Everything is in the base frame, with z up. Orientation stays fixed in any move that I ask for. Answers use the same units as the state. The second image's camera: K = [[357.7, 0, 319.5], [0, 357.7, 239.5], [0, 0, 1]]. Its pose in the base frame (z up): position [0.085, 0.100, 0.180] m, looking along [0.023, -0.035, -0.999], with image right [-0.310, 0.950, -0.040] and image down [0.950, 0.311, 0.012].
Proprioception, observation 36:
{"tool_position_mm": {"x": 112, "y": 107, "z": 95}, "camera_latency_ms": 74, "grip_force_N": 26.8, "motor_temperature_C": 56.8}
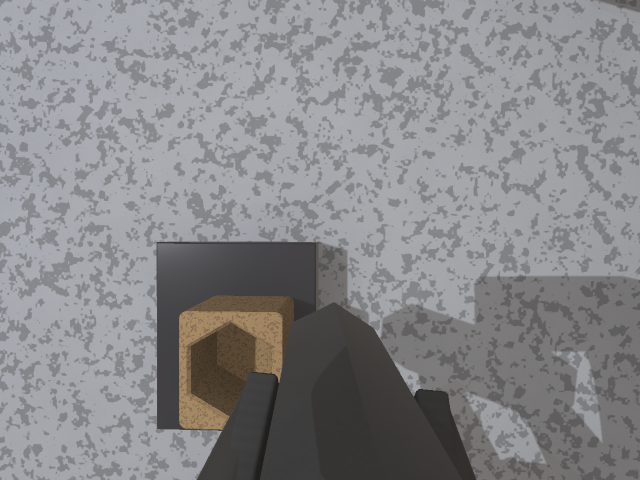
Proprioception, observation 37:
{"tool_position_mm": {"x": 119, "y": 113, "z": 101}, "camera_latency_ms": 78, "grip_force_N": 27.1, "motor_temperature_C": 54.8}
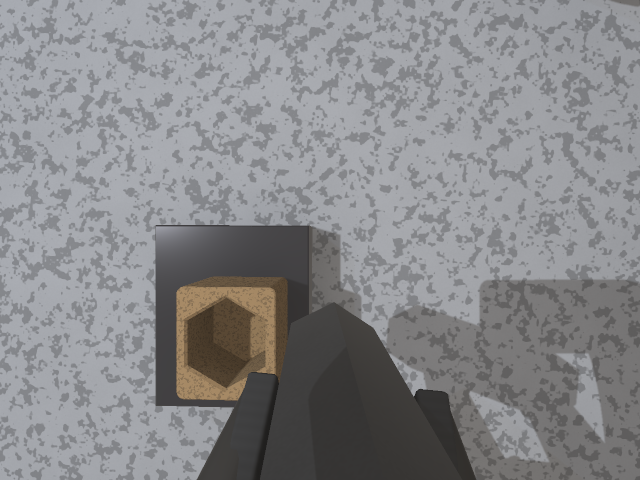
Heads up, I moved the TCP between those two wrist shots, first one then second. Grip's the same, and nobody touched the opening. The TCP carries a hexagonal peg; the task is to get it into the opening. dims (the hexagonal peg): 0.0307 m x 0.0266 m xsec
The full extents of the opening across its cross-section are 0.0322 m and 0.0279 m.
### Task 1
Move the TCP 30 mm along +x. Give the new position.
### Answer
{"x": 149, "y": 113, "z": 101}
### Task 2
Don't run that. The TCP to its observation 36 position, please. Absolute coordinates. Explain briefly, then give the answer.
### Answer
Now at {"x": 119, "y": 113, "z": 101}
Move by {"x": -7, "y": -6, "z": -6}
x: 119 - 7 = 112
y: 113 - 6 = 107
z: 101 - 6 = 95
Answer: {"x": 112, "y": 107, "z": 95}
